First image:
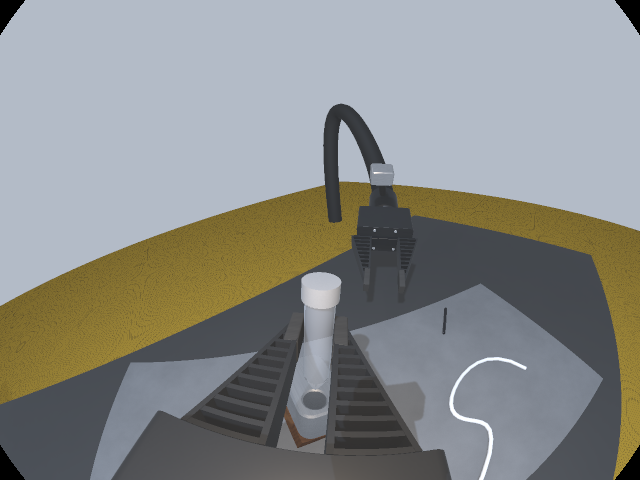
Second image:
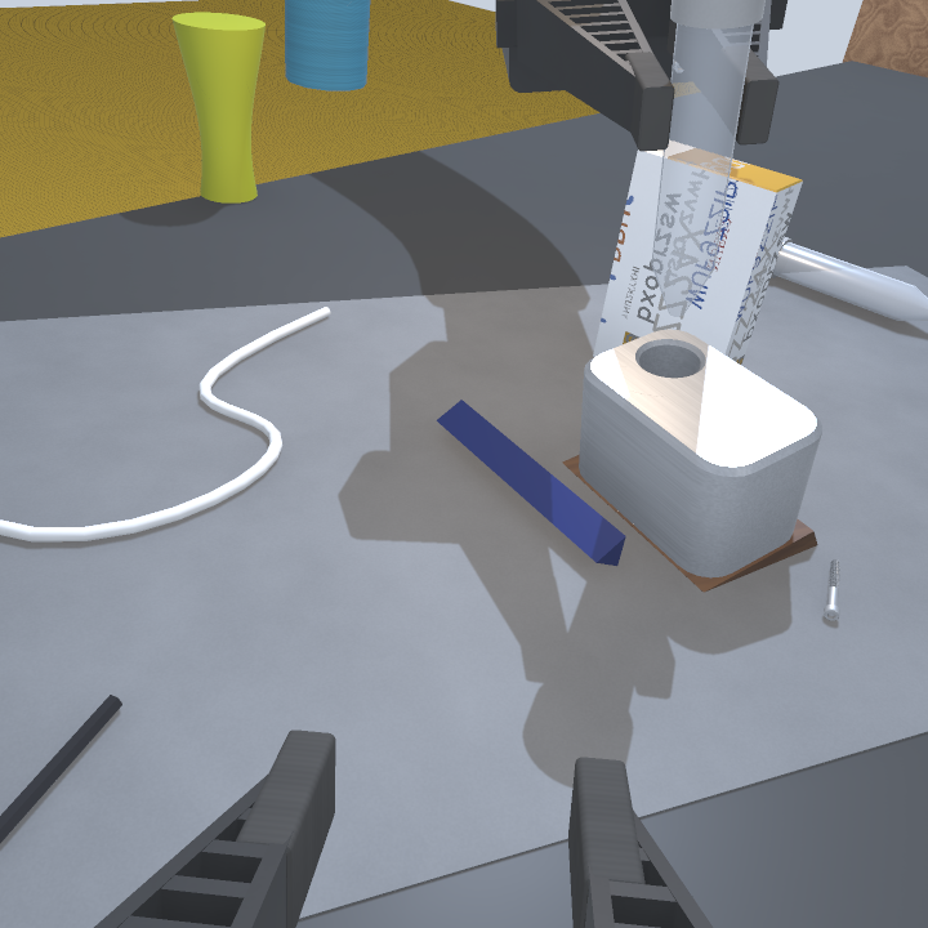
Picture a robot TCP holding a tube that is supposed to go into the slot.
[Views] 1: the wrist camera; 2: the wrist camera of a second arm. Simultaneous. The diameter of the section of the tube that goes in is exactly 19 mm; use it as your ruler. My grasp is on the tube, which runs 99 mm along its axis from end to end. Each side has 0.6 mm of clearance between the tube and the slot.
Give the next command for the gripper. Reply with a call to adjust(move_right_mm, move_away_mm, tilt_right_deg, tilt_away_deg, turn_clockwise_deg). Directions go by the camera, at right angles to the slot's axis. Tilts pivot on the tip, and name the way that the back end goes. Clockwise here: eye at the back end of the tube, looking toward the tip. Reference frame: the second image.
adjust(-0.1, 0.3, 0, 0, 0)
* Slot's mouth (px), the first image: (314, 399)
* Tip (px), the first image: (315, 387)
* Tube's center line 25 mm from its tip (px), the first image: (316, 368)
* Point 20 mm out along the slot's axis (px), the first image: (315, 386)
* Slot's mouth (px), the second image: (670, 357)
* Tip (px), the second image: (676, 313)
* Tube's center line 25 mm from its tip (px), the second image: (686, 241)
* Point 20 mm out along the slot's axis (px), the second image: (677, 305)
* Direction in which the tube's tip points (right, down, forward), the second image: [0.05, 0.75, 0.66]
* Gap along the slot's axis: 17.5 mm
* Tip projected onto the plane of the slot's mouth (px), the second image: (670, 358)
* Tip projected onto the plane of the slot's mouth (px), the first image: (314, 399)
